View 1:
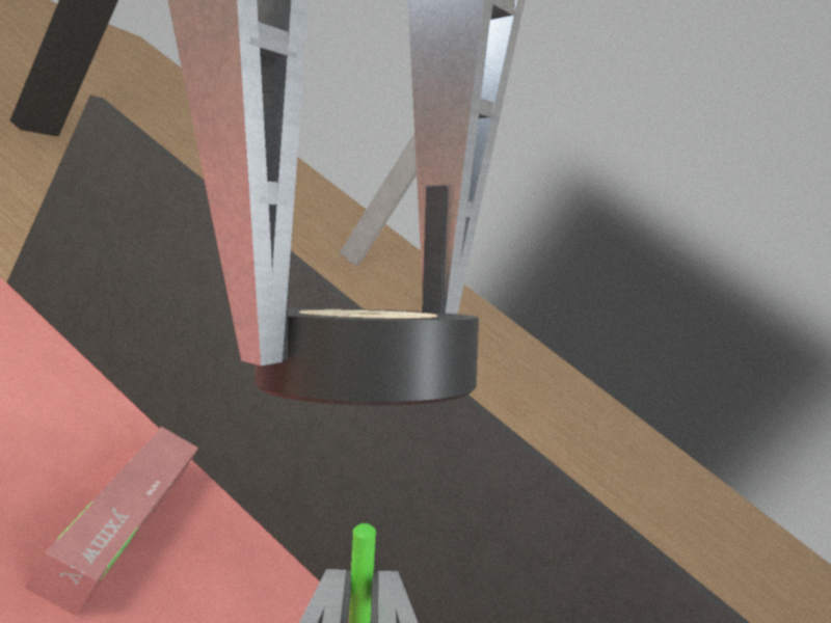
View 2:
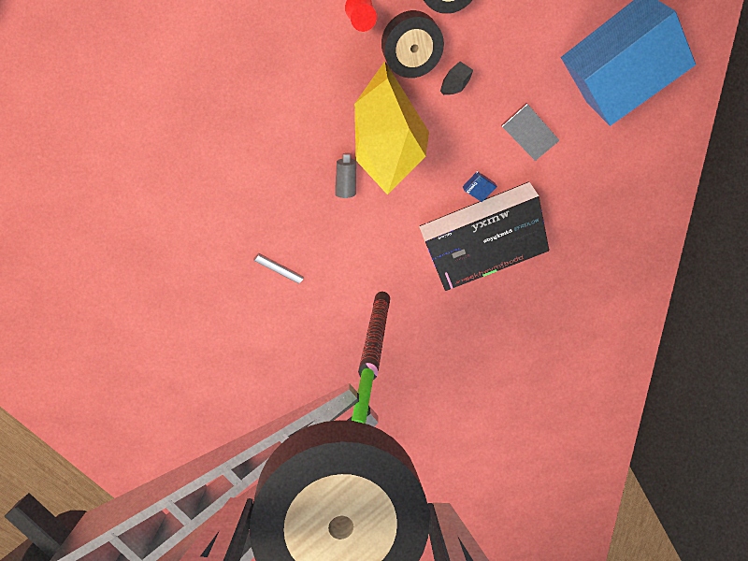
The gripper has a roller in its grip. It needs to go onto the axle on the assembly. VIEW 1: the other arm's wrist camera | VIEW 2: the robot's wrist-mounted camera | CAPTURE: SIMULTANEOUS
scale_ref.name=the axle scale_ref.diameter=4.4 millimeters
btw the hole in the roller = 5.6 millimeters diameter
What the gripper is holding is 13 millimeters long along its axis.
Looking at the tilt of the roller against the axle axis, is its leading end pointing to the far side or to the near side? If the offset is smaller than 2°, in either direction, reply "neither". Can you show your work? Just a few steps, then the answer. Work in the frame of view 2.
Leading end at (338, 497)
10 mm back along its center line: (340, 519)
If it were straight, that would be at (332, 526)
The difference has a component of 7.4 px to the near side
At about 3.53 px/mm, that's 7.4 / 3.53 = 2.1 mm
Its tail end leans asin(2.1 / 10) = 12° that way, so its leading end points to the far side
=> far side
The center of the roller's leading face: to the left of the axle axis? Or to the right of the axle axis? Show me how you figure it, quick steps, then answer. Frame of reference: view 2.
Leading end at (338, 497), axle at (357, 427)
Gap along the axis ≈ 31.1 mm
Pushed straight on, it lands at (353, 426)
Its miss has a component of 4.3 px left
Scale that way ≈ 3.37 px/mm
Offset = 4.3 / 3.37 = 1.3 mm
=> left
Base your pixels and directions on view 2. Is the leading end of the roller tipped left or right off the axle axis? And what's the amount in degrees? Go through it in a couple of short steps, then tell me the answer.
Leading end at (338, 497)
10 mm back along its center line: (340, 519)
If it were straight, that would be at (332, 526)
The difference has a component of 6.4 px right
At about 4.38 px/mm, that's 6.4 / 4.38 = 1.5 mm
Its tail end leans asin(1.5 / 10) = 9° that way, so its leading end points left
=> left, 9°
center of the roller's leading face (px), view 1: (366, 385)
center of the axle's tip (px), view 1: (364, 527)
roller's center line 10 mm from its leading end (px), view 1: (368, 331)
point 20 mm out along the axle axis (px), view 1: (369, 438)
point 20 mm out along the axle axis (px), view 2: (349, 469)
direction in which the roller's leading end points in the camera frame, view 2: [-0.10, -0.14, 0.98]
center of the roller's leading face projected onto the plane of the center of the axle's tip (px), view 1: (359, 530)
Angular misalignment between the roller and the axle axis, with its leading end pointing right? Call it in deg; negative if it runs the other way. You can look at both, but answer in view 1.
1
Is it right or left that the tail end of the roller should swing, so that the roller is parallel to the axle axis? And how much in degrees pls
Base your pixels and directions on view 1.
right, 1°
